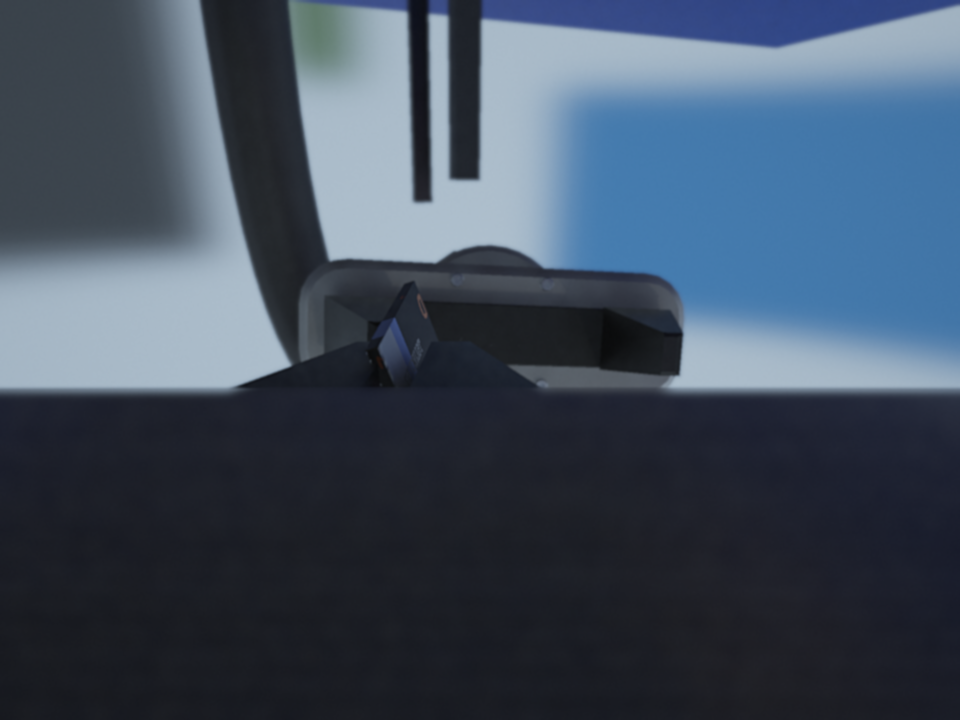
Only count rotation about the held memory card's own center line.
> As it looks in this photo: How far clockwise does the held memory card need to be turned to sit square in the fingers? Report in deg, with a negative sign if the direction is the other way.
18
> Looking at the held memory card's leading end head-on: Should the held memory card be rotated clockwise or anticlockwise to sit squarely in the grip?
Anticlockwise
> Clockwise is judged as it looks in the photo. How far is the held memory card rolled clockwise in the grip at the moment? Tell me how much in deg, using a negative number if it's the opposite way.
-18
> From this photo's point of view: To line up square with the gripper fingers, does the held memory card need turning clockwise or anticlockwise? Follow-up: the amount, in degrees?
Clockwise, 18 degrees
